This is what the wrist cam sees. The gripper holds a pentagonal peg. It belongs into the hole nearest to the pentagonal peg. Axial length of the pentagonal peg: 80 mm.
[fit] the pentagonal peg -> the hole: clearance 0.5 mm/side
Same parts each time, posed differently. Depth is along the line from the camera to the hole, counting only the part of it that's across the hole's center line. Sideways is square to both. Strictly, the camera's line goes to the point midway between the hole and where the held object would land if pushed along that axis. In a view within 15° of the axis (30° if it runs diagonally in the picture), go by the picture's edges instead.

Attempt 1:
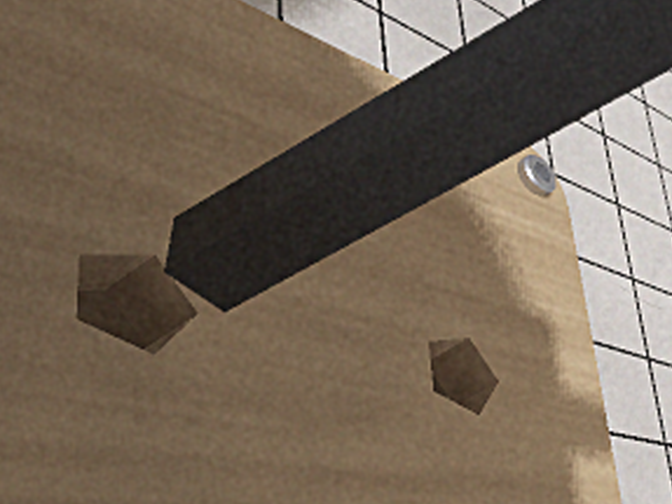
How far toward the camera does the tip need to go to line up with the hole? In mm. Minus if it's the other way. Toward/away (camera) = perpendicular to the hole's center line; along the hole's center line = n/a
-1.0
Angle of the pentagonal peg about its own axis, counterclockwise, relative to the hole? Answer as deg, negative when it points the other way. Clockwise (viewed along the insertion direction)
-7
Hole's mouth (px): [134, 299]
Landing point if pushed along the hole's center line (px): [135, 315]

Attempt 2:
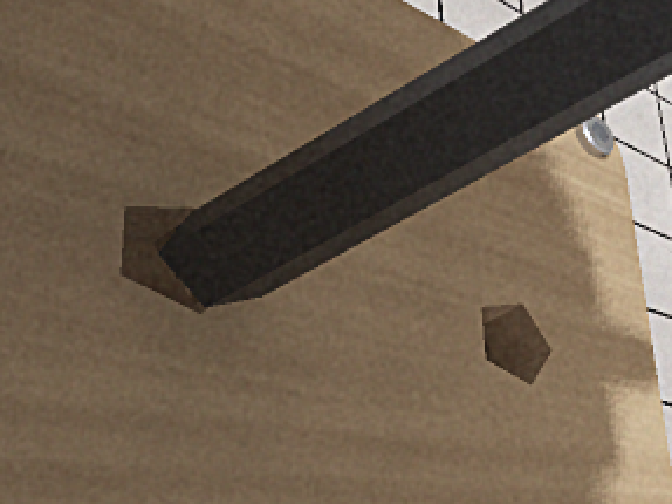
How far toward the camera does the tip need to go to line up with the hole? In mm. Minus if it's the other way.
0.5
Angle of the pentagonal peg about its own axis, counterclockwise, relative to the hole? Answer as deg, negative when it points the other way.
-27
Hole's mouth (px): [181, 254]
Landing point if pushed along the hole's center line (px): [203, 269]

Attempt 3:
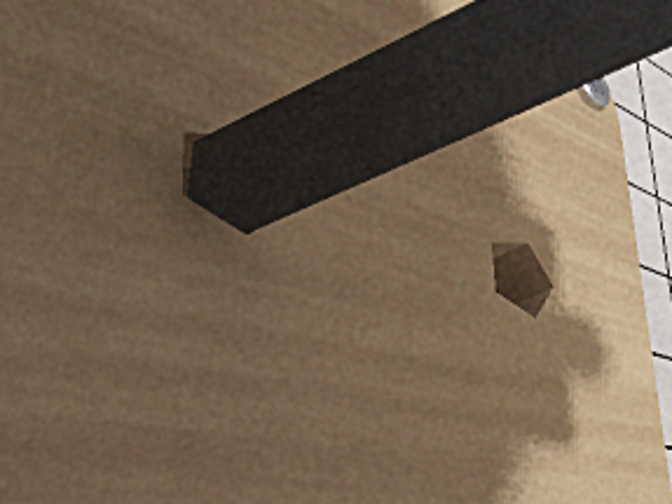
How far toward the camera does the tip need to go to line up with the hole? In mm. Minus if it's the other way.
-2.3
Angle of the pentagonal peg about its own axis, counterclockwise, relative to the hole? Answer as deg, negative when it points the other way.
-2
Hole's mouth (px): [232, 179]
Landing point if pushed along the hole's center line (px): [214, 195]

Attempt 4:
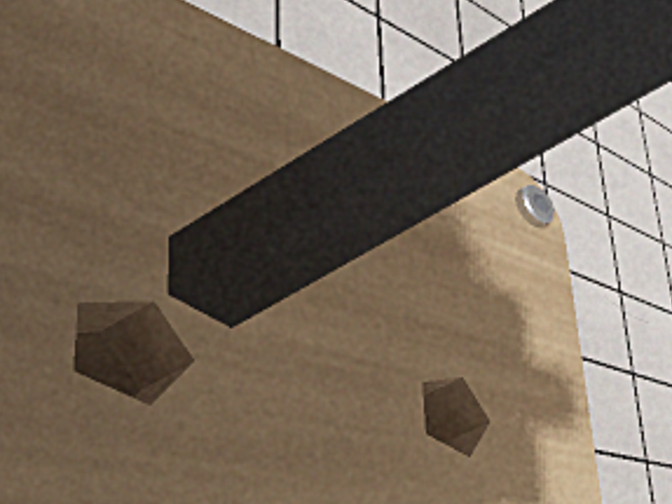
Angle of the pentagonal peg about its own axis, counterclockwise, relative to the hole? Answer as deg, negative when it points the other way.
0
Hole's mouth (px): [131, 347]
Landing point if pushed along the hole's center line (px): [121, 330]

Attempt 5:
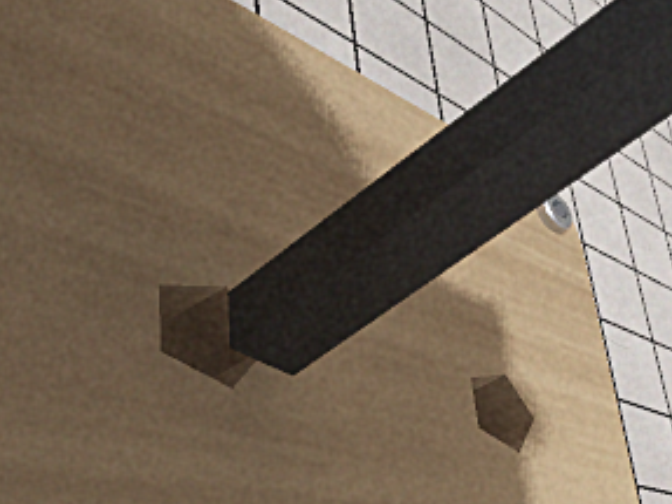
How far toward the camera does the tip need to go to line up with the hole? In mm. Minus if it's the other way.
1.1
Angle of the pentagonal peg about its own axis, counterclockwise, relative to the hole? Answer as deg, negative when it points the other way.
0
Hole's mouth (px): [211, 331]
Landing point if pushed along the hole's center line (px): [239, 348]

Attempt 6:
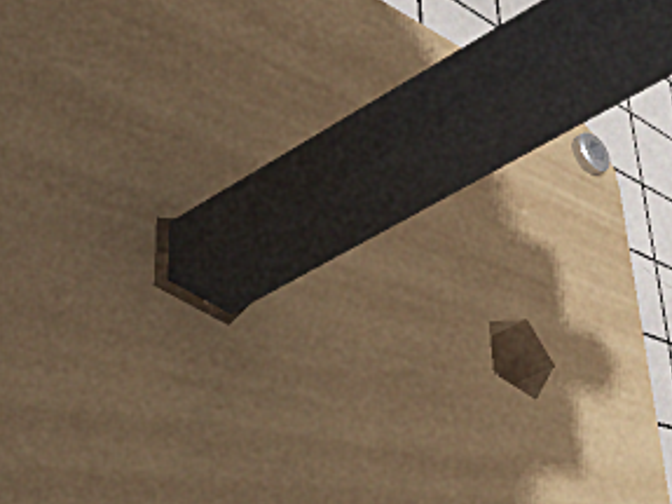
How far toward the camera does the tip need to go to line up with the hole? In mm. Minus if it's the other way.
0.0
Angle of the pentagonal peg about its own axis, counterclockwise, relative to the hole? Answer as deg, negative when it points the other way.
0
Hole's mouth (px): [209, 266]
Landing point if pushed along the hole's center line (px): [209, 266]

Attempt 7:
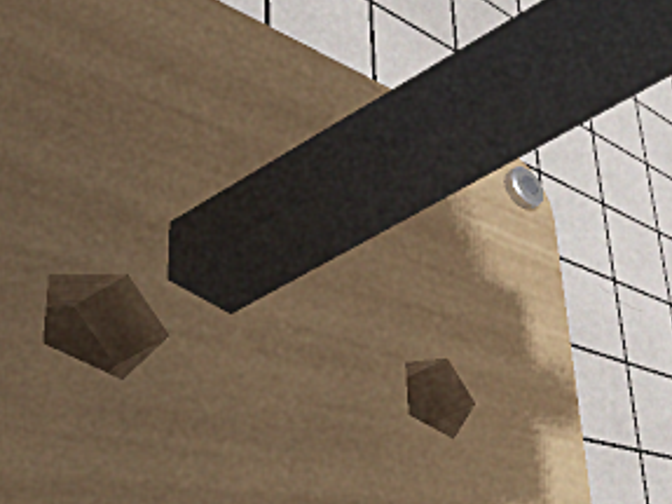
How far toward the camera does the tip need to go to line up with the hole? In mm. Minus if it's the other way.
1.7
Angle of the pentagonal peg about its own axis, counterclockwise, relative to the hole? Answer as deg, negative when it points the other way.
0
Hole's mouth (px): [104, 321]
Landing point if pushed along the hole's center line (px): [125, 314]

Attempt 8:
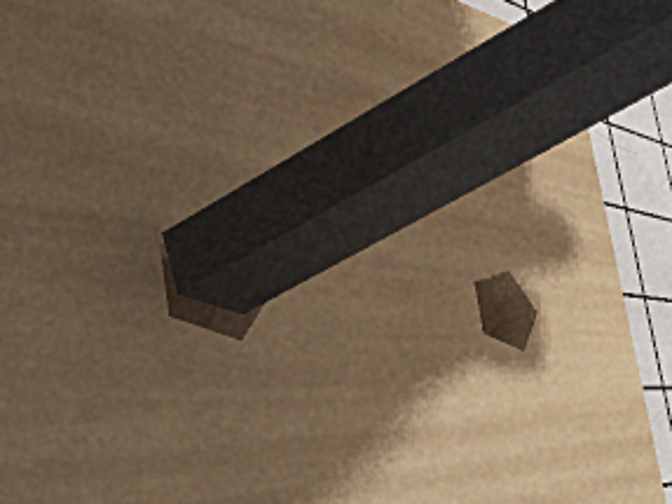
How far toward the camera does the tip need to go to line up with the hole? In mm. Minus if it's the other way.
-2.1
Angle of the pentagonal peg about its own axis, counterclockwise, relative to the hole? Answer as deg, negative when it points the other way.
3
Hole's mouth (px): [215, 284]
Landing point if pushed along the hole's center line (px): [182, 280]
